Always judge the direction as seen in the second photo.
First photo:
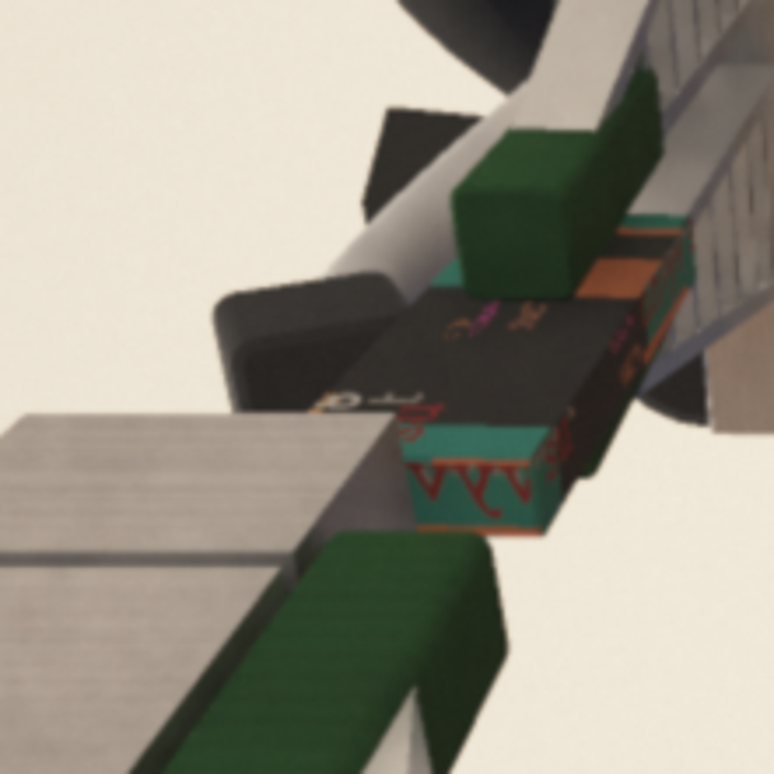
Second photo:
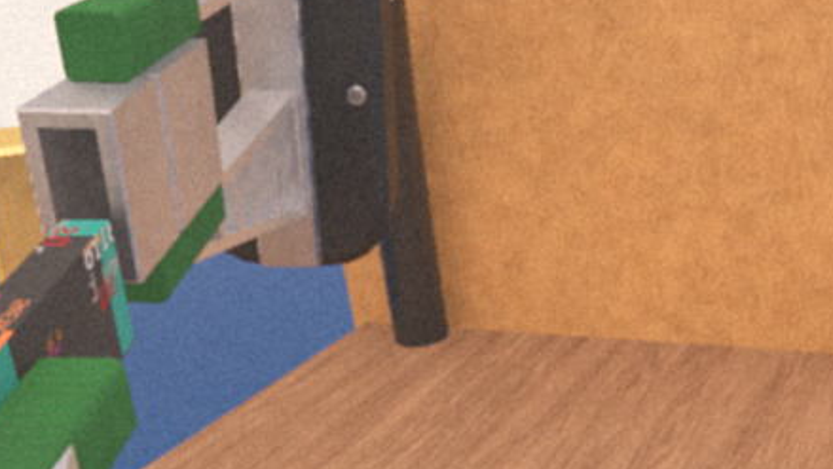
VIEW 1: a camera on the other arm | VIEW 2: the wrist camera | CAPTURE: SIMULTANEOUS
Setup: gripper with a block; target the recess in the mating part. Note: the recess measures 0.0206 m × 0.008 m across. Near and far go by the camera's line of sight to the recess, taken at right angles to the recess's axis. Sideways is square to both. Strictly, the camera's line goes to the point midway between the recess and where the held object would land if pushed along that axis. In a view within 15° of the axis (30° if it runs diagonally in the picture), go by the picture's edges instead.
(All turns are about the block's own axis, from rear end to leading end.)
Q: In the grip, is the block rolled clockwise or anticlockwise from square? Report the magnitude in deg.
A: 0 deg

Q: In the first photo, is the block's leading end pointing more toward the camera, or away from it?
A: toward
